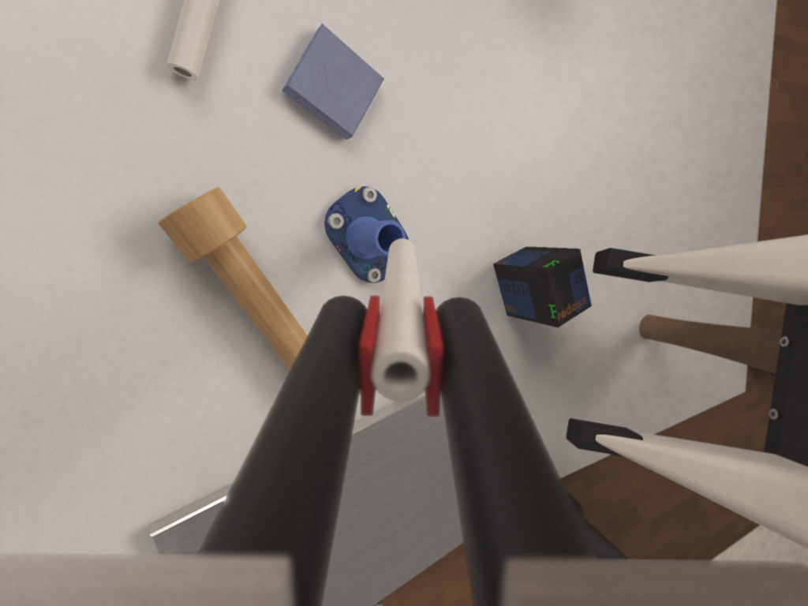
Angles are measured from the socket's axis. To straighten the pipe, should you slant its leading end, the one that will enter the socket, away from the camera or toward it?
toward
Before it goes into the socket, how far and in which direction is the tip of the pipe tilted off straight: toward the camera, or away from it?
28.1° away from the camera
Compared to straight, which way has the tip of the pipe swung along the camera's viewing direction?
Away from the camera
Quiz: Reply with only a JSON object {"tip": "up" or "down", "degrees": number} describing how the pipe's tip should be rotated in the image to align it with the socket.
{"tip": "down", "degrees": 12.1}
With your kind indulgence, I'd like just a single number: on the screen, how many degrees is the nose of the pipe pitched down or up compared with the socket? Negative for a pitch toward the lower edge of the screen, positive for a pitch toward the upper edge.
+12.1°
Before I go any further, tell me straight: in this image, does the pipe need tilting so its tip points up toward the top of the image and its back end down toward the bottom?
No
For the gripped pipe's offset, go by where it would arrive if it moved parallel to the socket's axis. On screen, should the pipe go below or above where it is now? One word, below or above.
above
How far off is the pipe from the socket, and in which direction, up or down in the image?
4.5 mm down
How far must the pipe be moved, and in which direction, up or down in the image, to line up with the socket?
4.5 mm up
